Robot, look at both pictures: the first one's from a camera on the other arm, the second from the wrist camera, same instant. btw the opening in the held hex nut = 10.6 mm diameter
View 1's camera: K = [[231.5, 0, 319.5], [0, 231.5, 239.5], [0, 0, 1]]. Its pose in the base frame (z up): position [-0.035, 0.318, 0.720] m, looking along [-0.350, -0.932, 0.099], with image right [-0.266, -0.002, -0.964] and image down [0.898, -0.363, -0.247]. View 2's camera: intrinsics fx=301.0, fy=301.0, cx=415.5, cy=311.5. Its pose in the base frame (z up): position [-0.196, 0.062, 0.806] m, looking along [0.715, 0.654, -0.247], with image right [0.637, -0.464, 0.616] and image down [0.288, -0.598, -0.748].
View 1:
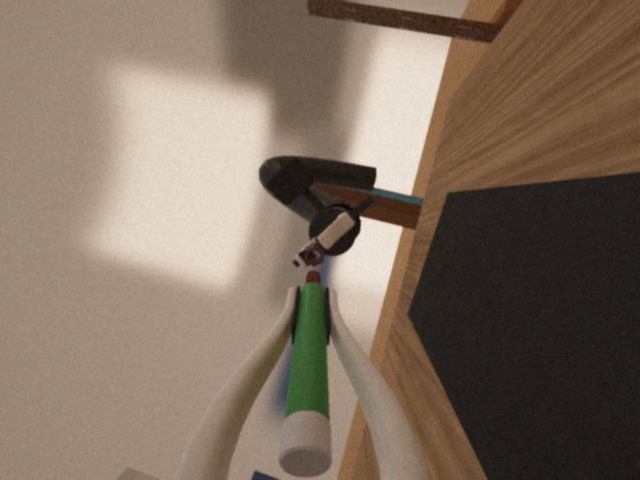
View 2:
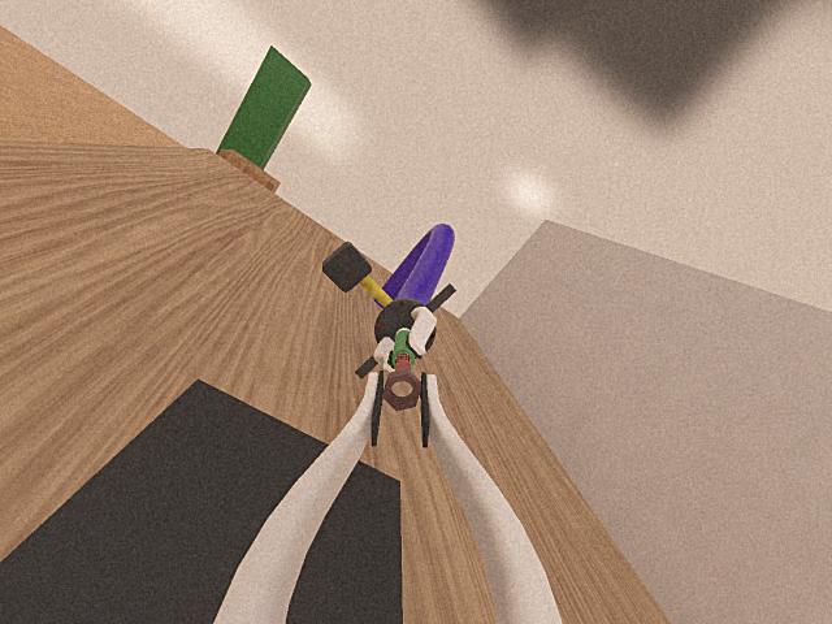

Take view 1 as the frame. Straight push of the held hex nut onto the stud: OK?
Yes. It's lined up and straight, so guide it straight on.
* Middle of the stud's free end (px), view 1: (313, 276)
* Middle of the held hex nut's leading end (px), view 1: (314, 257)
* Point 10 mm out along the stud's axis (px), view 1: (313, 268)
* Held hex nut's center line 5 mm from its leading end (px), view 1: (314, 254)
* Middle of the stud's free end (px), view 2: (402, 368)
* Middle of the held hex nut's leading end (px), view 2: (402, 386)
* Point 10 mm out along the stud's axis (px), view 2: (402, 373)
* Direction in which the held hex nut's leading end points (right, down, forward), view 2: [-0.03, -0.10, 0.99]
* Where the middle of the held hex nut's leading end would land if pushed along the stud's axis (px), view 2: (402, 368)
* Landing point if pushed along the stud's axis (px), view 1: (313, 276)
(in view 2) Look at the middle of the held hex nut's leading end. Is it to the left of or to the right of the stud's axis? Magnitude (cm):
0.00 cm
